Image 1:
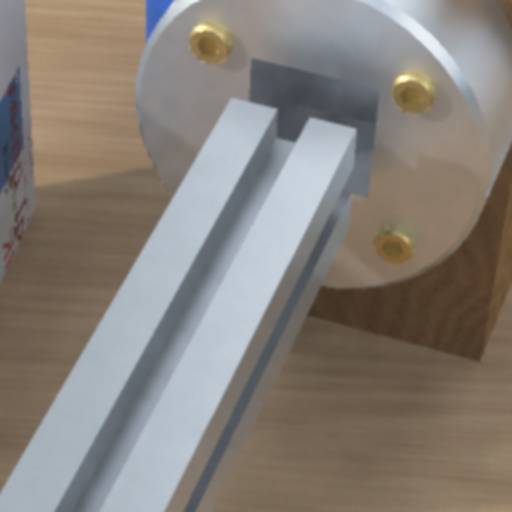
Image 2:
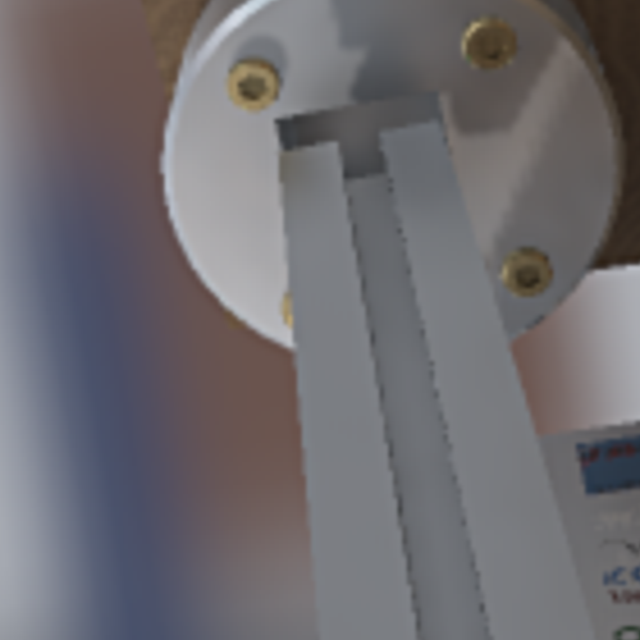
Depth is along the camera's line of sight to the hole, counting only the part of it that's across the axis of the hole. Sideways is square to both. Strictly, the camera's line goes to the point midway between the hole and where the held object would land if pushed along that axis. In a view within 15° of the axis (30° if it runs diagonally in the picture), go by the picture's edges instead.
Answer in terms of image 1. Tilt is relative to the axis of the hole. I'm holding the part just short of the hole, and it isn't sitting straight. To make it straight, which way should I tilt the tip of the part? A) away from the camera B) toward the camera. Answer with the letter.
A
